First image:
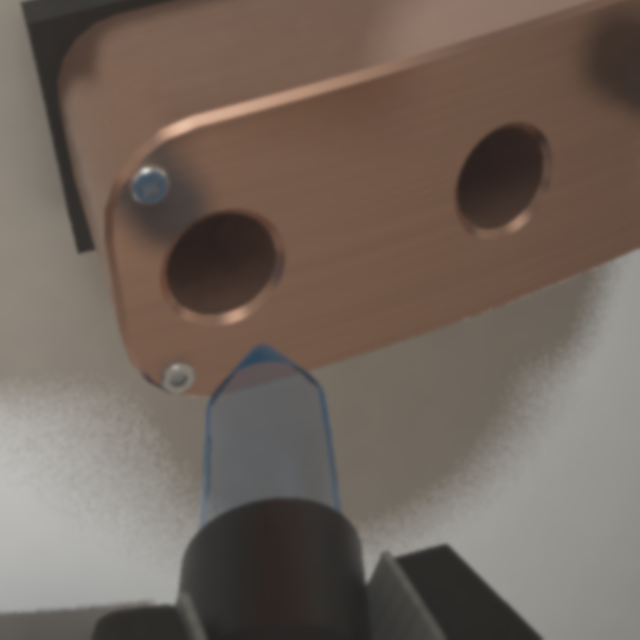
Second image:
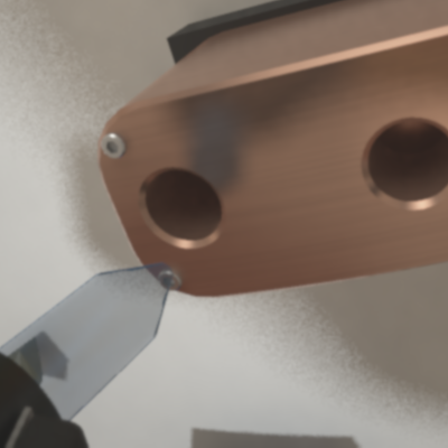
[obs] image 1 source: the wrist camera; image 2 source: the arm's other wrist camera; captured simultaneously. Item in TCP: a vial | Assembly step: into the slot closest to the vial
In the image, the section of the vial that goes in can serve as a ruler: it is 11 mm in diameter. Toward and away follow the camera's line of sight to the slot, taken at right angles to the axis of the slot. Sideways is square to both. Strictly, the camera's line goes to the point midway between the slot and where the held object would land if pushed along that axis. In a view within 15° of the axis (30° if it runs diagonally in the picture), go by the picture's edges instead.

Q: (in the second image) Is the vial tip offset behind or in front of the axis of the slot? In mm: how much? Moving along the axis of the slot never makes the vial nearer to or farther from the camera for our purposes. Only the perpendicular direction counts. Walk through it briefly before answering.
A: The second image: tip at (165, 271), slot at (181, 209)
The first image: tip at (262, 355), slot at (223, 269)
Let g be the gap along the axis, d the offset away from the second image's camera, and s the offset to the right in the second image
s ≈ 2.9 mm
In the second image it looks 8.6 mm out along the axis: 0.58 g + 0.81 d - 0.02 s = 8.6
In the first image it looks -0.6 mm across the axis (right is positive): -0.92 d + 0.4 s = -0.6
Solving: g = 12.3 mm, d = 1.9 mm
Answer: behind, 1.9 mm

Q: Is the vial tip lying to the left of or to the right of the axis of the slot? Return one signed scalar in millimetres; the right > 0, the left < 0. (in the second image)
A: 2.9
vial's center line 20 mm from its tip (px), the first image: (269, 486)
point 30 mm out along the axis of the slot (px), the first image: (313, 443)
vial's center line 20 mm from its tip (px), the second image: (71, 353)
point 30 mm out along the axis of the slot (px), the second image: (98, 332)
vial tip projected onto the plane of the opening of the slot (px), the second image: (191, 227)
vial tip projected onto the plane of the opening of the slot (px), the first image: (231, 294)

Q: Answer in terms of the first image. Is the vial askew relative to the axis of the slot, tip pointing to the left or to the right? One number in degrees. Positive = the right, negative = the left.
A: 11
